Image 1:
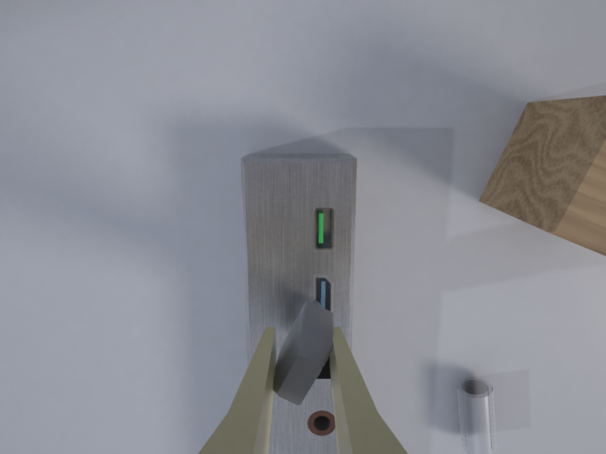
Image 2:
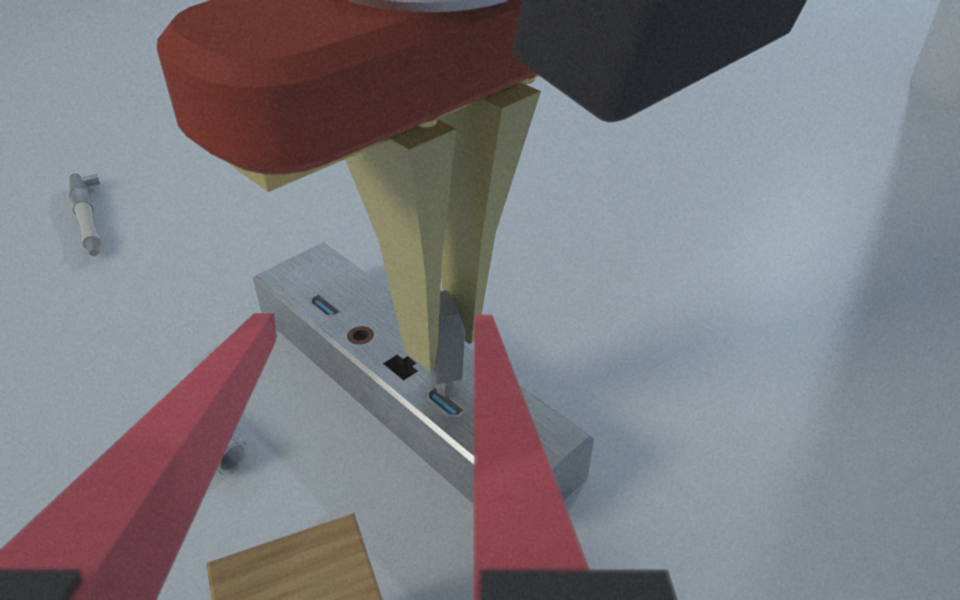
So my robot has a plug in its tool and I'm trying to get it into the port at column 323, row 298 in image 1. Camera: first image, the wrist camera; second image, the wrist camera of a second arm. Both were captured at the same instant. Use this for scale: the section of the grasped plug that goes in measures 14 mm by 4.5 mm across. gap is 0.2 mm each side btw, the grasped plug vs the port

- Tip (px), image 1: (309,319)
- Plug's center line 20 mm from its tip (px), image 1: (304,349)
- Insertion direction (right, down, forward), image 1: [0.00, -0.23, 0.97]
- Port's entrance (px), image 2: (444,402)
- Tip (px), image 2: (440,383)
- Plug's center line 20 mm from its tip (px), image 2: (442,339)
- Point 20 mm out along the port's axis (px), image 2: (442,361)
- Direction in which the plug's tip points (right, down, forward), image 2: [-0.06, 0.81, 0.59]
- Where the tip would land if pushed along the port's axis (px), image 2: (440,384)
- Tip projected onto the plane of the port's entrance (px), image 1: (308,318)
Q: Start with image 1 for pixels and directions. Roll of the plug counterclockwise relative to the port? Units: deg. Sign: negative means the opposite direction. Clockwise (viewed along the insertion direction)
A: -26
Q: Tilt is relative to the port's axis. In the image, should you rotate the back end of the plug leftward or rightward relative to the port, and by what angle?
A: Rightward, 5°
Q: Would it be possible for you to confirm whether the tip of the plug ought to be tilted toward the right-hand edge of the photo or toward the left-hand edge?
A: It ought to be tilted toward the left-hand edge.
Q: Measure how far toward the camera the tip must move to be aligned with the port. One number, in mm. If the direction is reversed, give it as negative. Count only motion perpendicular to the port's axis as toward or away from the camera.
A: 6.7
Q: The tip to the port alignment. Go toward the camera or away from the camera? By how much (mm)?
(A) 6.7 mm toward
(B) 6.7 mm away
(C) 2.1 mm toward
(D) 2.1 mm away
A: A
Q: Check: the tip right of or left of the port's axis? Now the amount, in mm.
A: 5.2 mm left
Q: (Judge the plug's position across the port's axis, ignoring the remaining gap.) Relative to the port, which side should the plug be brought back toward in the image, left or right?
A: Right
